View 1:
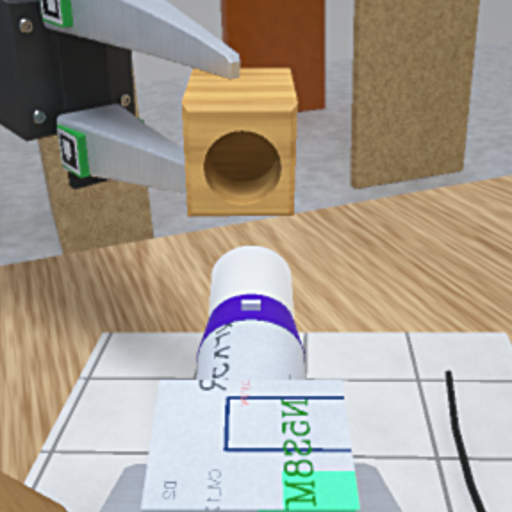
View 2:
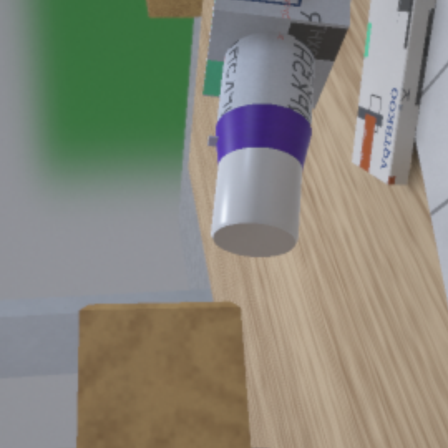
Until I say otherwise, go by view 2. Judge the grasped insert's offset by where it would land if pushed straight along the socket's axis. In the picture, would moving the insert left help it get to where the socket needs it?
Yes
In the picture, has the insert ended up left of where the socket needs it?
No
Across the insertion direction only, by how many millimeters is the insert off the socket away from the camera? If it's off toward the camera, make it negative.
+4.7 mm
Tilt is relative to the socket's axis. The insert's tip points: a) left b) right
a
